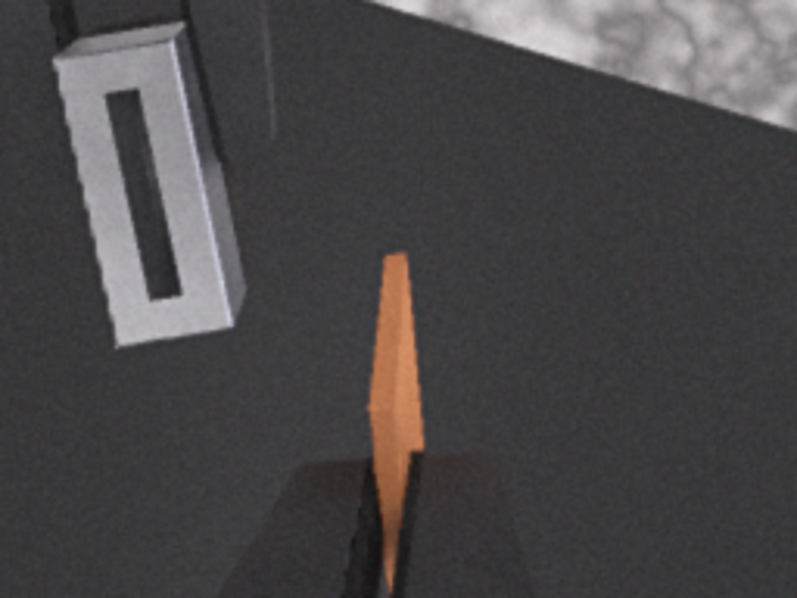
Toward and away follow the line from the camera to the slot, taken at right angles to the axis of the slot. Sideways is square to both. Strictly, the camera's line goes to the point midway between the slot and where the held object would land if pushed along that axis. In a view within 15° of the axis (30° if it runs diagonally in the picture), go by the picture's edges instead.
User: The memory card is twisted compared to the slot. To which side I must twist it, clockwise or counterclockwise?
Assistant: Counterclockwise

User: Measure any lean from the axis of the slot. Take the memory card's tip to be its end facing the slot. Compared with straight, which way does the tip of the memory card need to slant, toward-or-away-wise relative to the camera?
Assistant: Away from the camera

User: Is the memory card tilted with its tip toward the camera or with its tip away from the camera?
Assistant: It's tilted 6° with its tip toward the camera.

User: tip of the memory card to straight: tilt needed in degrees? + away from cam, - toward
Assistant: +6°

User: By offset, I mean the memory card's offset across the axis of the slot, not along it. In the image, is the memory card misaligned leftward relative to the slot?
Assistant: No
